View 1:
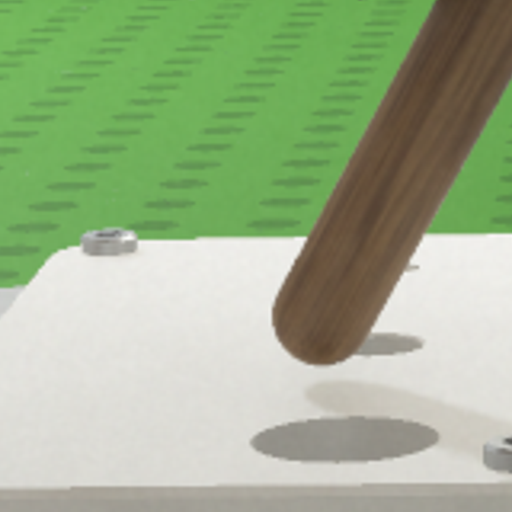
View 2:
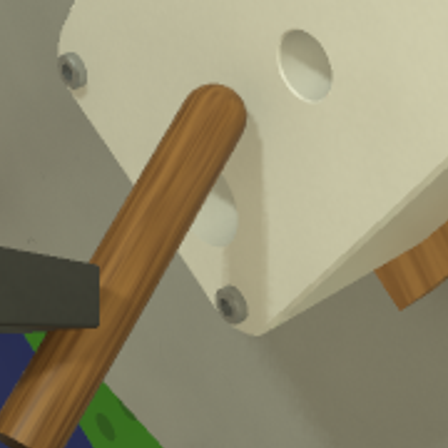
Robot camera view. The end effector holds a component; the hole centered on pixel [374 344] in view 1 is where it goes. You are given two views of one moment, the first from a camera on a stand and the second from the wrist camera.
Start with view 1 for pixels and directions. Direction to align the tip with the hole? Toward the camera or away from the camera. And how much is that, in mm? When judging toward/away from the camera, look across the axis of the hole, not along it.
10.6 mm away
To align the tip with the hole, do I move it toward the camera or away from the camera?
away
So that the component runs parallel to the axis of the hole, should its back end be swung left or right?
left
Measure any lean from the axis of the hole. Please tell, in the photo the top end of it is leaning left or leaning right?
right
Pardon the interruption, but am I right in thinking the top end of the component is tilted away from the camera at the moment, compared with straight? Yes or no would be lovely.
No
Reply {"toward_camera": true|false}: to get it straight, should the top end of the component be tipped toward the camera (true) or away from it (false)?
{"toward_camera": false}
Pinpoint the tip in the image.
(300, 355)
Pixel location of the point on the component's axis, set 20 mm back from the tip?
(421, 135)
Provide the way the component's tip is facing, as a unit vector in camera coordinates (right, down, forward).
[-0.44, 0.79, 0.42]
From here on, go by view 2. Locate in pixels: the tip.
(228, 91)
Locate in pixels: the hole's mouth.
(303, 66)
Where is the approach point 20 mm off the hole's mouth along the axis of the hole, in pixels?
(155, 129)
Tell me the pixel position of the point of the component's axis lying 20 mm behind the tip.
(145, 235)
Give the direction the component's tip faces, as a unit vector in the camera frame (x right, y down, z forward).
[0.50, -0.84, 0.19]
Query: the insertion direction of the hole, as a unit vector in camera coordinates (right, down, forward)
[0.83, -0.43, 0.34]
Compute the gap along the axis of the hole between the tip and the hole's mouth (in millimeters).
1.7
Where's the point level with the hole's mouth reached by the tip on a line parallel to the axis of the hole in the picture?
(239, 87)
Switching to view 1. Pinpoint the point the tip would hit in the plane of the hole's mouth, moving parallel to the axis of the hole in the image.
(301, 377)
